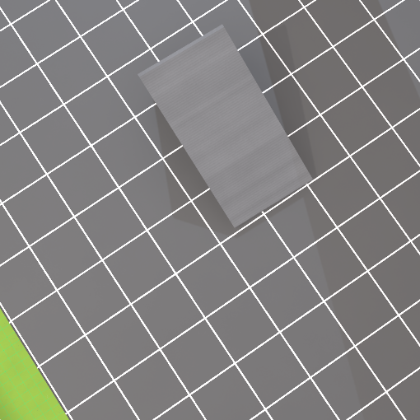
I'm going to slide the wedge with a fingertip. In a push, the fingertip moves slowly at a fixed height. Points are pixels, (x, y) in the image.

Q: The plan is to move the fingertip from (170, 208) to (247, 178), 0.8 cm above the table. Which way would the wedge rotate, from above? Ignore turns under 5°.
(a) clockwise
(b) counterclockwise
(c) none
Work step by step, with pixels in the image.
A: In the image, it goes mostly right.
The center of mass is at (217, 113).
The push's line passes below the center of mass.
Pushing right, below the center of mass, turns it counterclockwise.
Answer: b
